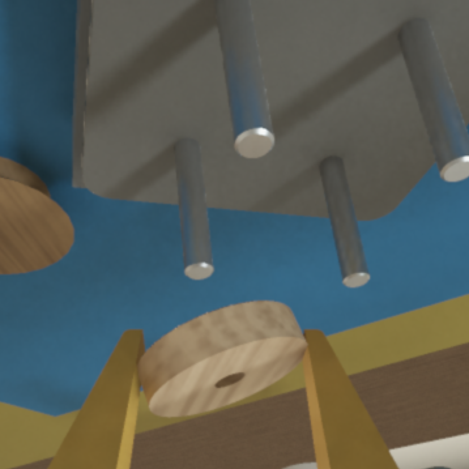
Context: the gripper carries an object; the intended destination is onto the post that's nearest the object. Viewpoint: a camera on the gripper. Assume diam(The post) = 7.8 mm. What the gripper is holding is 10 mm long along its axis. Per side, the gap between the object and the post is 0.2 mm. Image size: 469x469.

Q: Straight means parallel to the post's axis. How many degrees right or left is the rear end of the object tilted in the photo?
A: 15° right.
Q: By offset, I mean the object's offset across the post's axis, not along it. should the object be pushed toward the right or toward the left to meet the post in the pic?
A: toward the left
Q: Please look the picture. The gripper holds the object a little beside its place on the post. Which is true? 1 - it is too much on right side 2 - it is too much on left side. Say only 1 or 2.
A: 1
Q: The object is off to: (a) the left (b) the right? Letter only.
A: b
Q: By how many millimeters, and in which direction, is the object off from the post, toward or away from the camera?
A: 1.9 mm away from the camera
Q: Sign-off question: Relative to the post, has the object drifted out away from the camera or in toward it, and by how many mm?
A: Out away from the camera, 1.9 mm
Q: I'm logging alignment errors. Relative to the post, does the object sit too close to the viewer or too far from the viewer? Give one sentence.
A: It sits too far from the viewer.
